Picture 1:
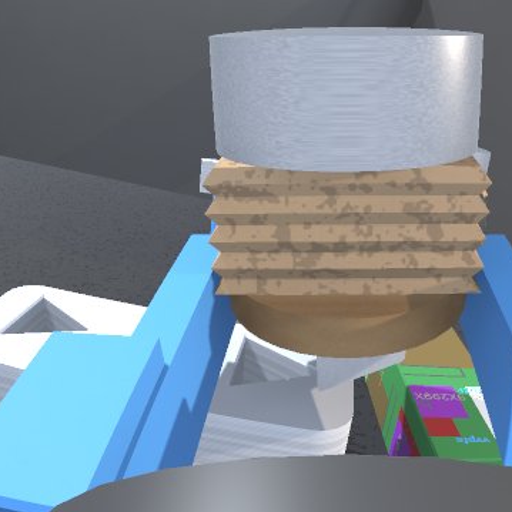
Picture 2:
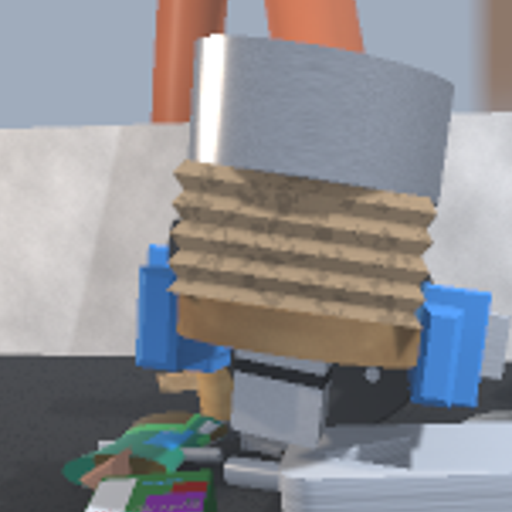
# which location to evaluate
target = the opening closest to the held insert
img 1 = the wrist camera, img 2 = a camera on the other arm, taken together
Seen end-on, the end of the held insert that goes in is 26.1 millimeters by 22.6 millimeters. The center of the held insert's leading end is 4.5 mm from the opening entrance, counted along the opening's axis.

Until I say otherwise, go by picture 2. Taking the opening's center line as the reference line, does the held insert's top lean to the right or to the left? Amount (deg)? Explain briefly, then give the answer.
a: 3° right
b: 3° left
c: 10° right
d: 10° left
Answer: Tip at [290, 437]
50 mm back along its center line: [311, 226]
If it were straight, that would be at [272, 224]
The difference has a component of 38.4 px to the right
At about 4.34 px/mm, that's 38.4 / 4.34 = 8.8 mm
Its top leans asin(8.8 / 50) = 10° that way, so its tip points to the left
Answer: c

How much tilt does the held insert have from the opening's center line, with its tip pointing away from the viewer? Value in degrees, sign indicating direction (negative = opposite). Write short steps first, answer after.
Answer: If it were straight, the held insert would be seen about 75° from end-on
It's seen about 80° from end-on
Its top leans 80 - 75 = 5° away from the viewer, so its tip points toward the viewer
Answer: -5

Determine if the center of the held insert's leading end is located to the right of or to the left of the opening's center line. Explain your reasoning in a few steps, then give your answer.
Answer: Tip at [290, 437], opening at [378, 452]
Gap along the axis ≈ 4.5 mm
Pushed straight in, it lands at [292, 454]
Its miss has a component of 85.8 px to the left
Scale that way ≈ 3.98 px/mm
Offset = 85.8 / 3.98 = 21.6 mm
Answer: Left

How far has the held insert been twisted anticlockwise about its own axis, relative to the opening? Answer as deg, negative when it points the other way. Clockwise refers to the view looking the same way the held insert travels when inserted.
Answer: +1

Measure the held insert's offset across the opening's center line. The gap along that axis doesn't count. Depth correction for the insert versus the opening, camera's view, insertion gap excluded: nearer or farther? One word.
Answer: nearer

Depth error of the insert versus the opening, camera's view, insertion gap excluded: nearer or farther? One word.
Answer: farther
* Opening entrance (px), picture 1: [266, 363]
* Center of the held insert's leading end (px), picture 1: [348, 362]
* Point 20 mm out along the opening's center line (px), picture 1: [274, 296]
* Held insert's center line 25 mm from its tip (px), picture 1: [347, 279]
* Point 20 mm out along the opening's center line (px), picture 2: [374, 373]
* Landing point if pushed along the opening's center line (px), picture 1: [345, 376]

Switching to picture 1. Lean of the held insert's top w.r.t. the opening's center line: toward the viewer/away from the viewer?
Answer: Toward
